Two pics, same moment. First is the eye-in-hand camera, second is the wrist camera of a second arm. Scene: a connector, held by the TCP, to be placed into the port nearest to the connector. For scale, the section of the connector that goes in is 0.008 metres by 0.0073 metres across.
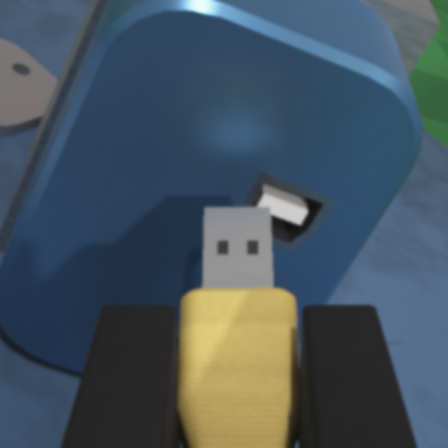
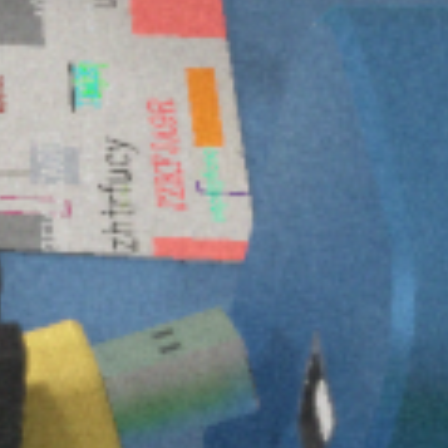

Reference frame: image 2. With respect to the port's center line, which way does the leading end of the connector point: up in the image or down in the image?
up
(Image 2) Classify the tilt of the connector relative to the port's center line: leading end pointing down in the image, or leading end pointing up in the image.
up
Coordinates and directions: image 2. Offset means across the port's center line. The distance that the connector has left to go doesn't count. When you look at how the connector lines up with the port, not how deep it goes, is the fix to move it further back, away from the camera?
No
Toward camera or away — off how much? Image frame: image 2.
4.5 mm away from the camera.
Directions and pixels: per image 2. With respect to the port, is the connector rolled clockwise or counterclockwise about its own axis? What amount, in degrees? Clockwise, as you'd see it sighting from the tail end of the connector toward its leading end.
counterclockwise, 24.3°
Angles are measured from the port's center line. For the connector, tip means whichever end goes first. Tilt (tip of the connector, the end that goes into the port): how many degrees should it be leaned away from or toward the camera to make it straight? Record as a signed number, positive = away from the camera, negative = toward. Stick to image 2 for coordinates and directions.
6.5°
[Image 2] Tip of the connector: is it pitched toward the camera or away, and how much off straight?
Toward, 6.5°
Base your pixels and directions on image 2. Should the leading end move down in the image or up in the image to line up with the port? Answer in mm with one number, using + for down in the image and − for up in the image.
4.7
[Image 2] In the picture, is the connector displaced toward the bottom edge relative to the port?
No
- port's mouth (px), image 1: [282, 214]
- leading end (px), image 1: [237, 221]
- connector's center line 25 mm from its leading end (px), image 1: [239, 431]
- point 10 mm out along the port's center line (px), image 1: [285, 267]
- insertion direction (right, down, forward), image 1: [0.00, -0.42, 0.91]
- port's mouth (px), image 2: [314, 416]
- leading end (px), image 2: [243, 359]
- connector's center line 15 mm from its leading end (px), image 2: [70, 412]
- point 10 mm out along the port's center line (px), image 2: [192, 414]
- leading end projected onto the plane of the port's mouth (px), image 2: [302, 360]
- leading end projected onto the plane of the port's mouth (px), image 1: [237, 197]
